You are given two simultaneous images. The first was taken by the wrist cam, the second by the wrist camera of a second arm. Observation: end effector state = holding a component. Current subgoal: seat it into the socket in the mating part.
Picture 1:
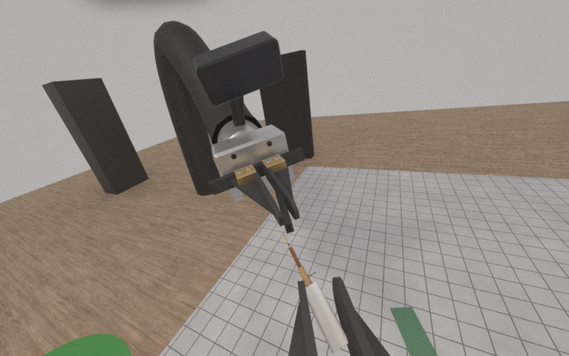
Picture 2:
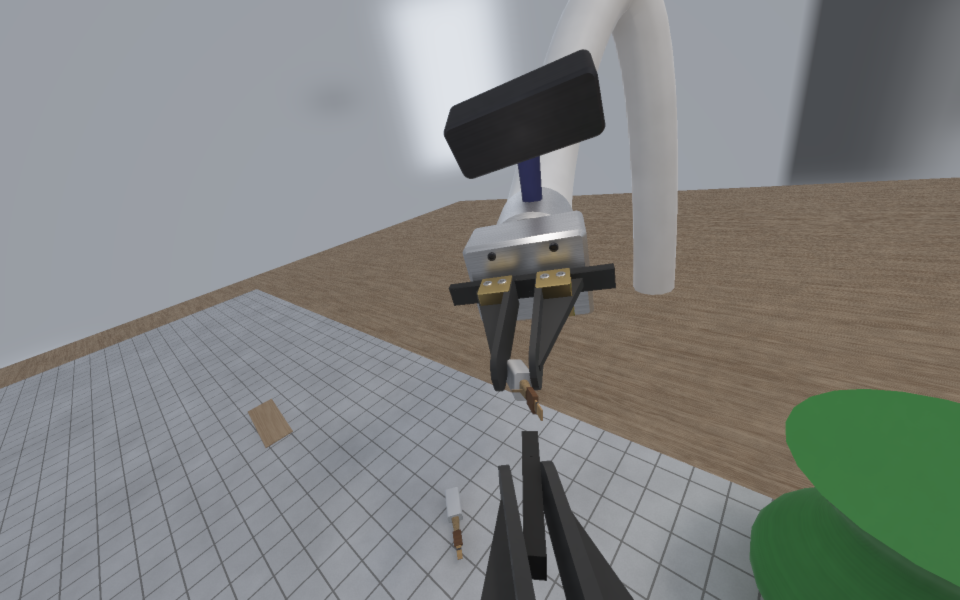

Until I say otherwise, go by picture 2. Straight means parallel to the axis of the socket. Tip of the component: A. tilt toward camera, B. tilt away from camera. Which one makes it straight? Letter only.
B
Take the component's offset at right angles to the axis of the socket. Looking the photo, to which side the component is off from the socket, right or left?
Right
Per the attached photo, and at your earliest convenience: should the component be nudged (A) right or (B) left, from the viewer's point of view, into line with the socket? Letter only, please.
B
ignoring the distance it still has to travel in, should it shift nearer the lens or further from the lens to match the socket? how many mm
further from the lens, 3 mm
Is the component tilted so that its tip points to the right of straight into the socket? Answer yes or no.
yes
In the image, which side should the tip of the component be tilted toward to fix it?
Left
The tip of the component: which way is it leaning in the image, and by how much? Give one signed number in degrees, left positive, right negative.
-11°
